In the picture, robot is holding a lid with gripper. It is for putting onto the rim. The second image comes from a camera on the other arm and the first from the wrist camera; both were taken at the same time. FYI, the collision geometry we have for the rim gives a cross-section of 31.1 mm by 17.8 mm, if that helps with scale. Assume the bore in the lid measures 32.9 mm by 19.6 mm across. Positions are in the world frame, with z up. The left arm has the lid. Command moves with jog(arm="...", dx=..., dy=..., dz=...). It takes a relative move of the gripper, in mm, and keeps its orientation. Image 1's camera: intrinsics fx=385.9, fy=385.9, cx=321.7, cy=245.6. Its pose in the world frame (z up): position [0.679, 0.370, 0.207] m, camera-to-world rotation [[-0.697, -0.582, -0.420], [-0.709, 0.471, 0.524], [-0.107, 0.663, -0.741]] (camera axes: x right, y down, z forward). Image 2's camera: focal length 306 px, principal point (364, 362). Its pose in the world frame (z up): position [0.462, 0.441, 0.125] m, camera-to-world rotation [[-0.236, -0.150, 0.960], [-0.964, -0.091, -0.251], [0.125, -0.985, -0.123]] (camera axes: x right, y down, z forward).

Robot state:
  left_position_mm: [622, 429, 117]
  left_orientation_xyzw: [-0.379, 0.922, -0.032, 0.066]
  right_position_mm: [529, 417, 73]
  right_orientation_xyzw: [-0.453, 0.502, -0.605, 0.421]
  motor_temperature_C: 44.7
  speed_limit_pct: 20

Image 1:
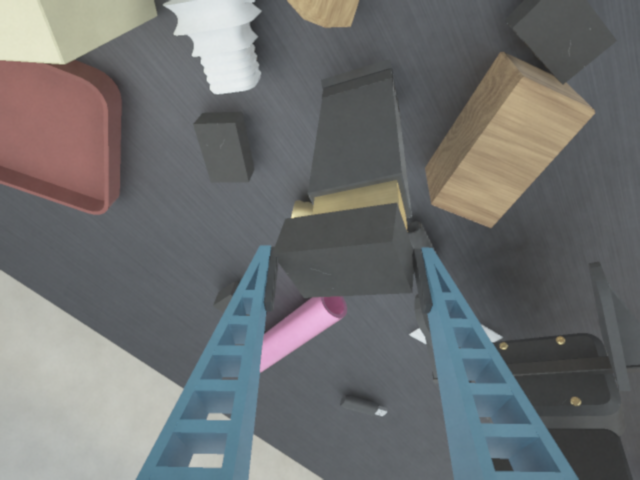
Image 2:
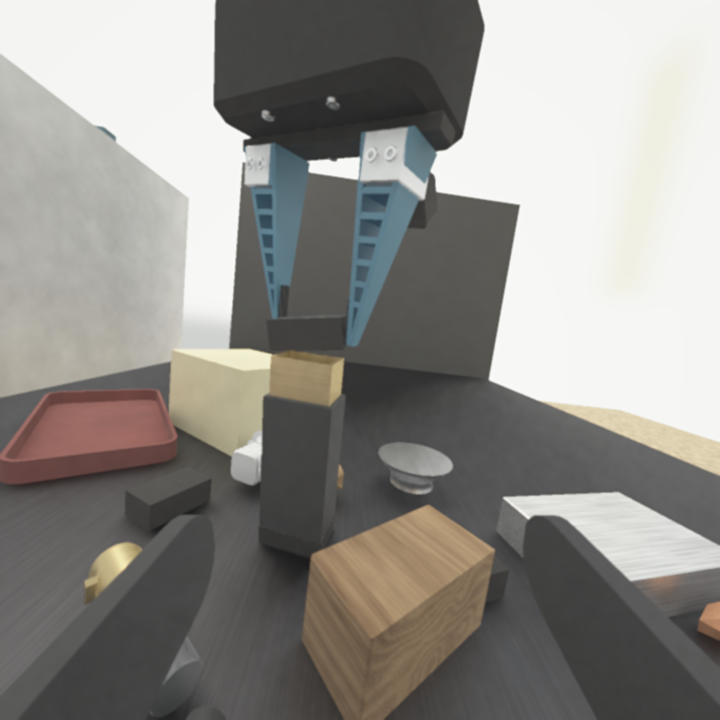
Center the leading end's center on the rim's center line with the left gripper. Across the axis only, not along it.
jog(arm="left", dx=-8, dy=3, dz=-1)
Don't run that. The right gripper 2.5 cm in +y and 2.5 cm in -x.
jog(arm="right", dx=-25, dy=25, dz=0)
